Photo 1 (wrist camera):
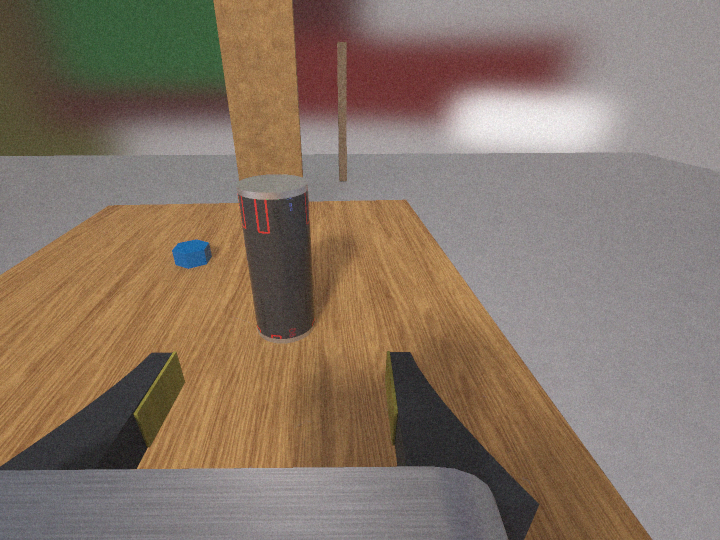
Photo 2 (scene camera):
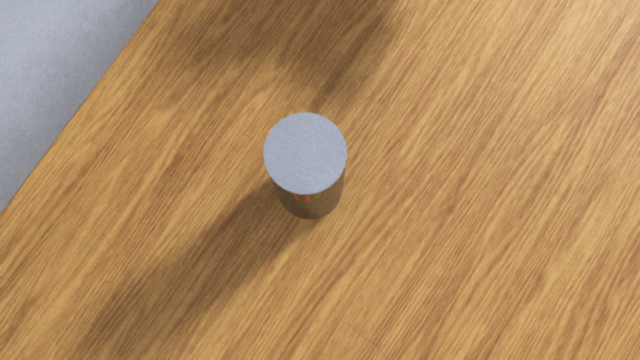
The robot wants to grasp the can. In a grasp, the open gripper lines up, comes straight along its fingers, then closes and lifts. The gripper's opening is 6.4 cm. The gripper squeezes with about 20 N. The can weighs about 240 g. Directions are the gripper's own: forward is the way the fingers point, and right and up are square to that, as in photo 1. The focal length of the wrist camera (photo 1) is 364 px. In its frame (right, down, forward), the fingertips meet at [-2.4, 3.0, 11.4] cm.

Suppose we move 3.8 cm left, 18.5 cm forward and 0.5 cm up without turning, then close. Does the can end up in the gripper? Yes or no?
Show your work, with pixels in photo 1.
Open fingertips: [229, 187] and [315, 187]
Their height above the table: 13.2 cm
Way in: clear.
The fingers overlap it by 2.2 cm from their tips.
Width at the pads: 5.1 cm
Once gripped, the pads press on it about 10° from head-on.
Weight: about 240 g
Center of mass: [280, 261]
The pads can hold that.
Answer: Yes

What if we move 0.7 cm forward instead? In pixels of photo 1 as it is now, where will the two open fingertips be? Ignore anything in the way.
[190, 351] and [384, 351]

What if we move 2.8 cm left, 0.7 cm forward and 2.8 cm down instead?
[129, 411] and [305, 410]

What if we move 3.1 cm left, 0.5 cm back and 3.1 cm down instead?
[103, 446] and [293, 445]

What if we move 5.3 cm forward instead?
[230, 281] and [375, 282]
